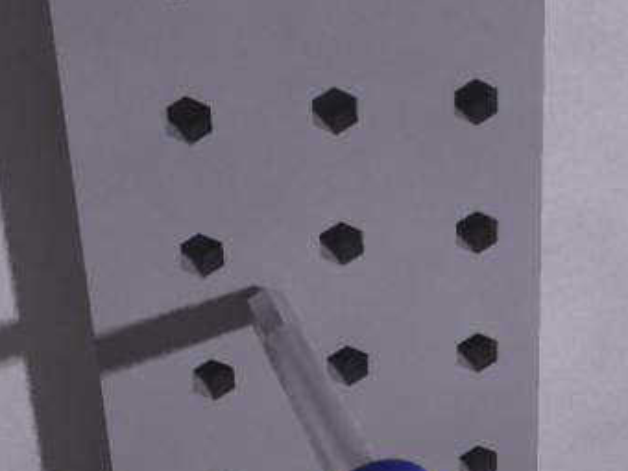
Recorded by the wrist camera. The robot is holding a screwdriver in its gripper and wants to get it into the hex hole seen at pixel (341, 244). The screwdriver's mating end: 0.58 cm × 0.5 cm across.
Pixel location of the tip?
(265, 304)
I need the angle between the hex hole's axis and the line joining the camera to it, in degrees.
26°
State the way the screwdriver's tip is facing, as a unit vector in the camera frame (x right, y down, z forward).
[-0.42, -0.42, 0.81]
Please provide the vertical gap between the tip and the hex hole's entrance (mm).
0.7 mm
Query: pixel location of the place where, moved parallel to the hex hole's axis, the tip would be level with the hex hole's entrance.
(265, 301)
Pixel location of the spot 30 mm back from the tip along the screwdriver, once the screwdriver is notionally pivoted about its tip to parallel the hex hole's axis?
(273, 429)
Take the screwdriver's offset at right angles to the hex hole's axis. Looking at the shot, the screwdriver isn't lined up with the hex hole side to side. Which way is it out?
Left
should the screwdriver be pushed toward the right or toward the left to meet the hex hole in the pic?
toward the right
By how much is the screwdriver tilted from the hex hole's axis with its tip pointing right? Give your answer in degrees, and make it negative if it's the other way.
-13
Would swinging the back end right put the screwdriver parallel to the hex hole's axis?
no
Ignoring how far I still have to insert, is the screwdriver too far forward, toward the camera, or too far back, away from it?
It's too far back.
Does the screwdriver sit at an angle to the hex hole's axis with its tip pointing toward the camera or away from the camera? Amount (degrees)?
toward, 5°
